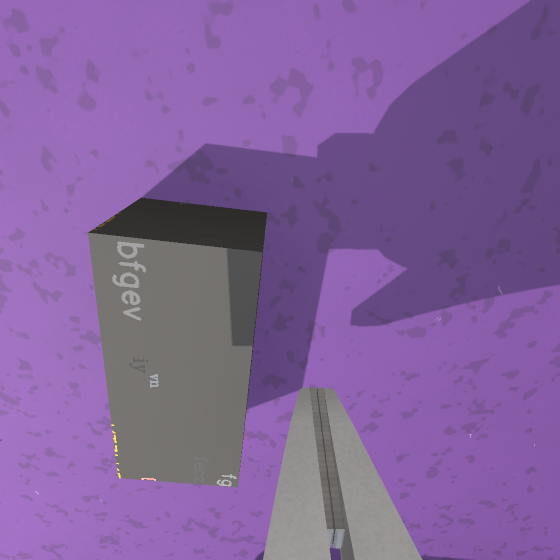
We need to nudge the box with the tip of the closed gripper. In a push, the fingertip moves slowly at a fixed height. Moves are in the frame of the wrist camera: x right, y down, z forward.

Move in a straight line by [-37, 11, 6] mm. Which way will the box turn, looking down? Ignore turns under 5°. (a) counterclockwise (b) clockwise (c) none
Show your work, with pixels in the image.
The push goes from [315, 394] to [178, 429].
In the image, it goes mostly left.
The center of mass is at [191, 347]. Projected to the push's height, it's at [183, 368].
The push's line passes below the center of mass.
Pushing left, below the center of mass, turns it clockwise.
Answer: b
